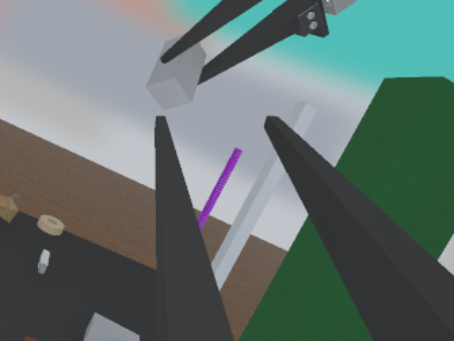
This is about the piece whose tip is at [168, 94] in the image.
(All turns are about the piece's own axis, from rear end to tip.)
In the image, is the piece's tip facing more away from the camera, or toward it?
Toward
